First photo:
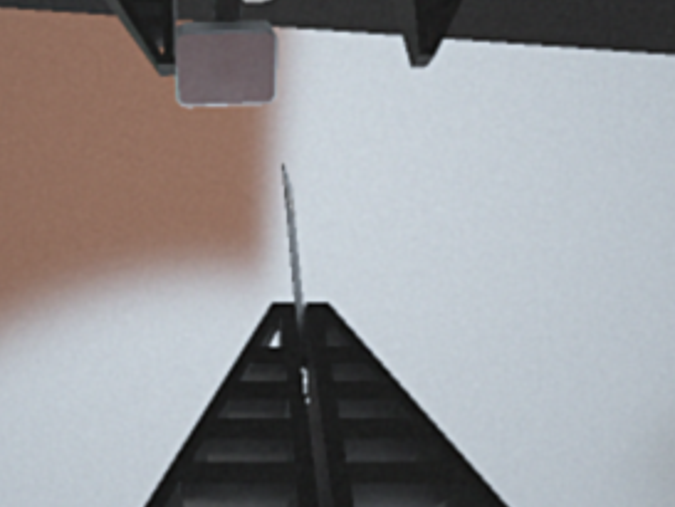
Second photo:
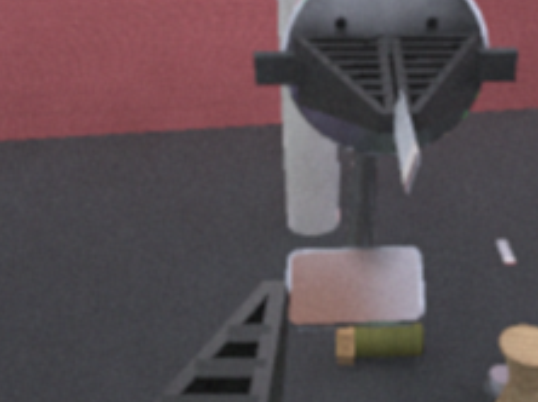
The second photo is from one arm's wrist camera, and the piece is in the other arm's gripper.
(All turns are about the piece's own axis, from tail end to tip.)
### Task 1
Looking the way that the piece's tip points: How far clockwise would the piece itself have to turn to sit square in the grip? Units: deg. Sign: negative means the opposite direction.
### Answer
17
